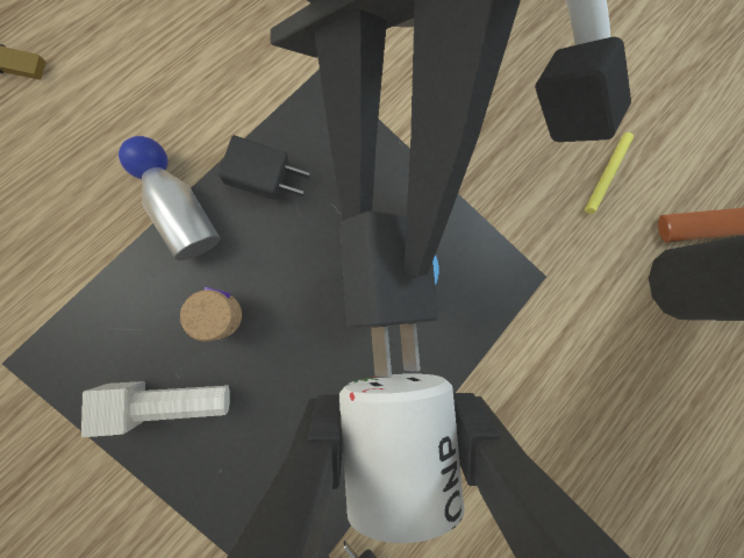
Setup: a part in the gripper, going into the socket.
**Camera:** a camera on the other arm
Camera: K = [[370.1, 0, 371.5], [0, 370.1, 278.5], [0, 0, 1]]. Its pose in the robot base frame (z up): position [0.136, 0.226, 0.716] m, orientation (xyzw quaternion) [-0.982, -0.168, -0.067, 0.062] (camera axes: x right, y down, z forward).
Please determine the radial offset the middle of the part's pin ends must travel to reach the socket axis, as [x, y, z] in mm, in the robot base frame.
[-1.4, -0.6, 1.4]
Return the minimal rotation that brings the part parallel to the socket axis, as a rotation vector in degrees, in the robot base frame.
[0, 0, 0]
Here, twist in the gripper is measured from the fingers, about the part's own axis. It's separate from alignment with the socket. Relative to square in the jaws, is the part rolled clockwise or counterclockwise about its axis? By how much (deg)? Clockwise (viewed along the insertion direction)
clockwise, 1°
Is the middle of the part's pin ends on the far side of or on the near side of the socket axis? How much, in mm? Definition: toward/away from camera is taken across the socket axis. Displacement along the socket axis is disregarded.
far side, 1.7 mm
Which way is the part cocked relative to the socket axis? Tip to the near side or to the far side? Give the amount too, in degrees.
0°
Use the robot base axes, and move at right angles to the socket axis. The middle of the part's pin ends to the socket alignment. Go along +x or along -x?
-x
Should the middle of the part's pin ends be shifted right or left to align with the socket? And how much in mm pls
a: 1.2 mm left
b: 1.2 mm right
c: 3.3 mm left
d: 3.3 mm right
a
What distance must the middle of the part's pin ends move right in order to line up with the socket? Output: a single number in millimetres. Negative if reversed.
-1.2
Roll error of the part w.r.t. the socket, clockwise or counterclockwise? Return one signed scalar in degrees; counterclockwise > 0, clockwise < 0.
24
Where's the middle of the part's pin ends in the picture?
(398, 374)
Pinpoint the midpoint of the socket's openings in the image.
(394, 381)
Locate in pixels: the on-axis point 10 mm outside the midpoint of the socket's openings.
(392, 349)
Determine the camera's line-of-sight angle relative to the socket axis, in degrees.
80°
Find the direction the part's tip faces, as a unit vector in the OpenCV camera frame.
[0.08, 0.99, -0.10]
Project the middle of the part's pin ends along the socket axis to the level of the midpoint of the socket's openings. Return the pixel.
(398, 380)
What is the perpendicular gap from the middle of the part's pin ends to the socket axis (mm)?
2.1 mm
